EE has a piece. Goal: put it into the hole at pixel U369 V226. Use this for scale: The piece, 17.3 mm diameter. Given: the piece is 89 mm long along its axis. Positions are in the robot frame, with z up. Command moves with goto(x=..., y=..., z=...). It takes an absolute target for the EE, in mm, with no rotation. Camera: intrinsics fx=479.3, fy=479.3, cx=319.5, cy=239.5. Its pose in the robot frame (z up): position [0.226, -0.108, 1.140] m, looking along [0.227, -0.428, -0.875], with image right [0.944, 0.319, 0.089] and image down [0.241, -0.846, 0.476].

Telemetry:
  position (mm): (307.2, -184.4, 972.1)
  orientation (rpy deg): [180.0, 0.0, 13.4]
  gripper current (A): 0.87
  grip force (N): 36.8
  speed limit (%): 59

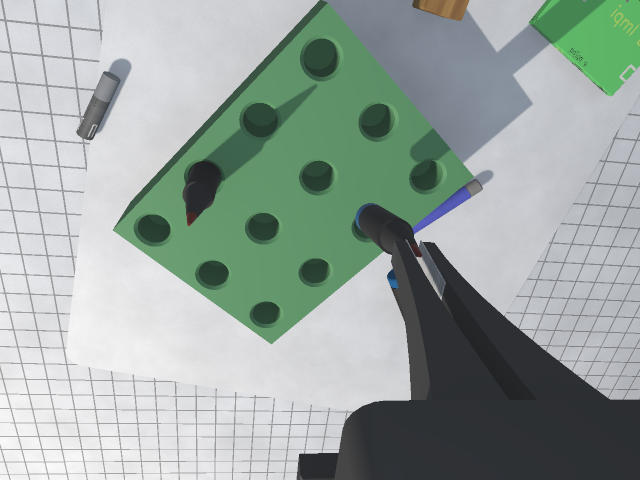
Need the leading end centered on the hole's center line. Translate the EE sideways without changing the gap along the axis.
goto(x=320.6, y=-203.2, z=972.1)

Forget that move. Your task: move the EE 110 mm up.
goto(x=307.2, y=-184.4, z=1082.1)
